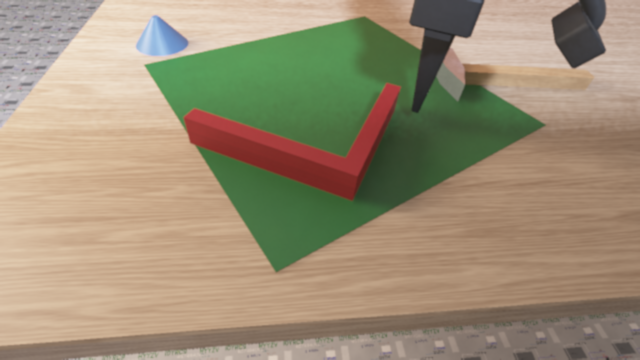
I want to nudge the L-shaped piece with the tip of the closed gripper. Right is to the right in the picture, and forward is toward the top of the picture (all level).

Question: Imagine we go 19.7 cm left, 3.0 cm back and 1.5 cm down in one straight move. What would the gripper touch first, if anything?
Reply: The L-shaped piece
